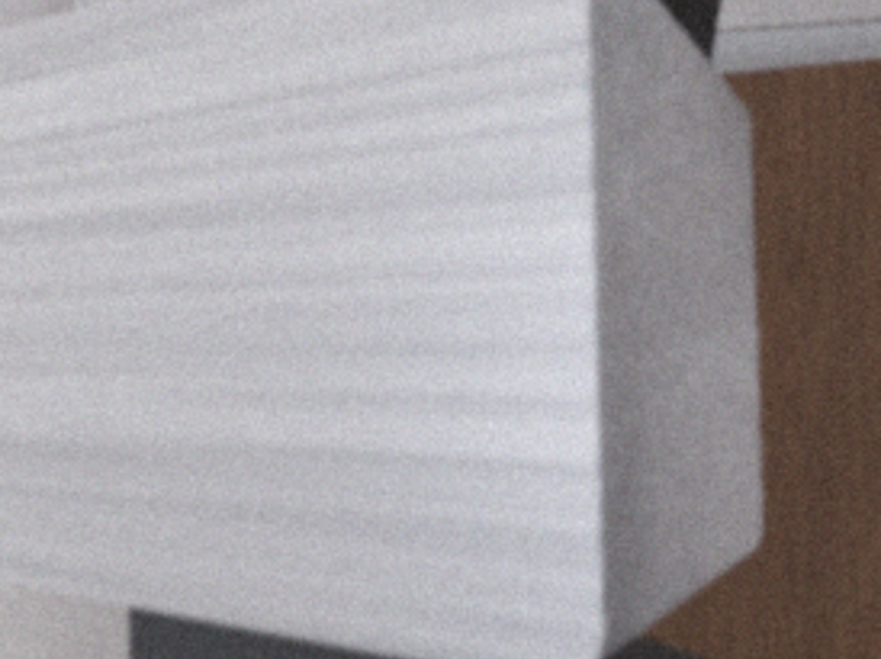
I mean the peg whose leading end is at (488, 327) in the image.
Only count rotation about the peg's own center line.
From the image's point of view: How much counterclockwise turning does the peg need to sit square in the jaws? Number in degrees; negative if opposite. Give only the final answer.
-2
